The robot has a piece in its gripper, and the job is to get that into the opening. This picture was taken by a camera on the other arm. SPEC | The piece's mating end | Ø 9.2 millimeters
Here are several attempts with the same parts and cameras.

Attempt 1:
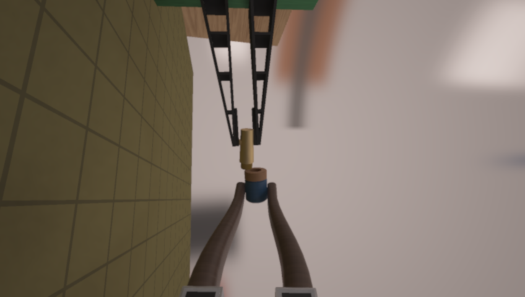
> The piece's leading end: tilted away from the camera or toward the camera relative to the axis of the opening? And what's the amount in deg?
Away, 7.7°
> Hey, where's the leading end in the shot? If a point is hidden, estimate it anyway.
(246, 167)

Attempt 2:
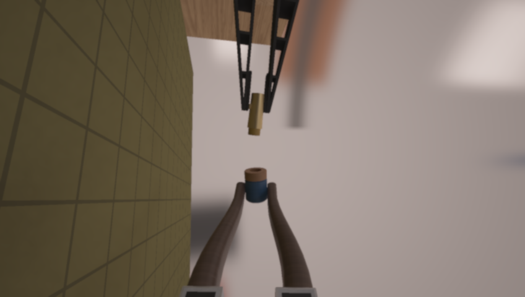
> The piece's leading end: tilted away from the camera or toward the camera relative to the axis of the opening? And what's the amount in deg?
Toward, 1.2°
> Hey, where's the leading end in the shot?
(253, 135)

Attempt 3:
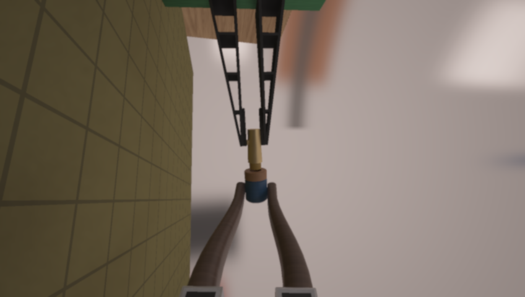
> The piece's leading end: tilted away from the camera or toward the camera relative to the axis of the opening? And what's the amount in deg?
0.0°
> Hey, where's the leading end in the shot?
(255, 168)

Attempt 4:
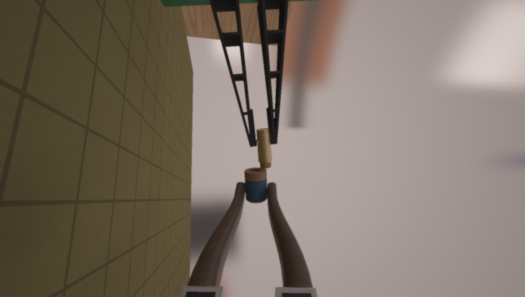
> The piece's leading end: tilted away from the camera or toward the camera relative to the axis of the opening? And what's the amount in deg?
Away, 5.3°
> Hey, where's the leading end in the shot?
(265, 166)

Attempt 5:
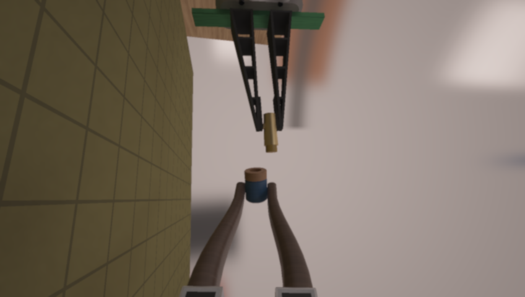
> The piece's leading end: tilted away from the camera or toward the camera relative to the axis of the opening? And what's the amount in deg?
Toward, 16.8°
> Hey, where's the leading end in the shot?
(271, 152)

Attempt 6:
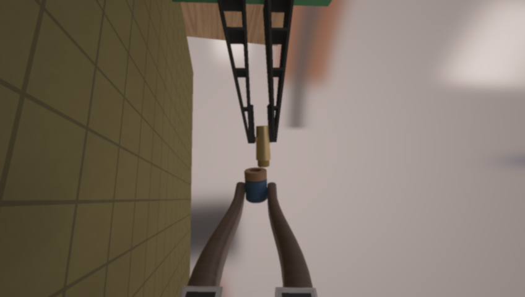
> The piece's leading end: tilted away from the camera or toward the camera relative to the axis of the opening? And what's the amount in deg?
0.0°
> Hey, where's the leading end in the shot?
(263, 165)

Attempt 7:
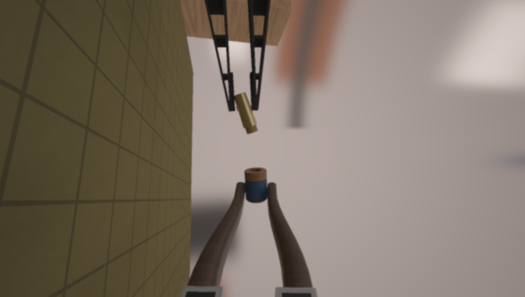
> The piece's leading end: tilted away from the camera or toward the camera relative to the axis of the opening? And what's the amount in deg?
Away, 1.6°
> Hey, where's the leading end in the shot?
(252, 132)

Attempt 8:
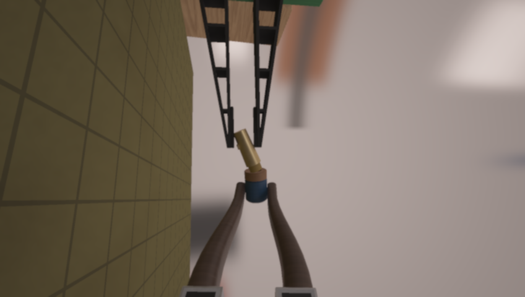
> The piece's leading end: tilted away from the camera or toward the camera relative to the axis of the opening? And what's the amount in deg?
Away, 1.4°
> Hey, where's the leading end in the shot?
(256, 170)
